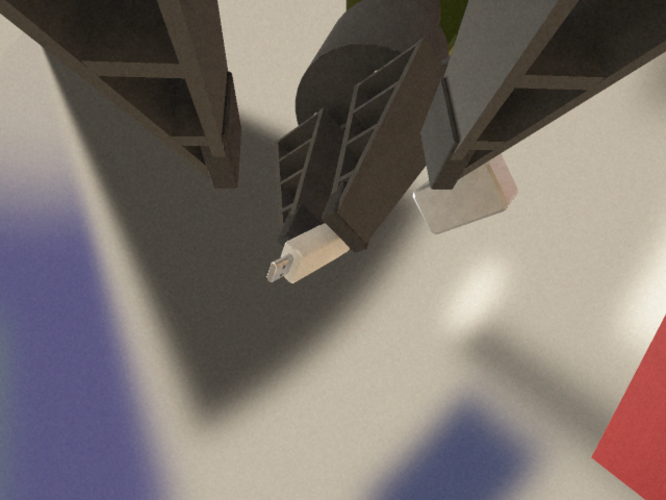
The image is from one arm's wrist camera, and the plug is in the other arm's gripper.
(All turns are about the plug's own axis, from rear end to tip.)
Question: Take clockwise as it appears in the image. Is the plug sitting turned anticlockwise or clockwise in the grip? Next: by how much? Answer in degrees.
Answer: anticlockwise, 31 degrees
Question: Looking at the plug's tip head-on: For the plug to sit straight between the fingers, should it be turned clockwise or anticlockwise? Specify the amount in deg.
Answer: clockwise, 31 degrees
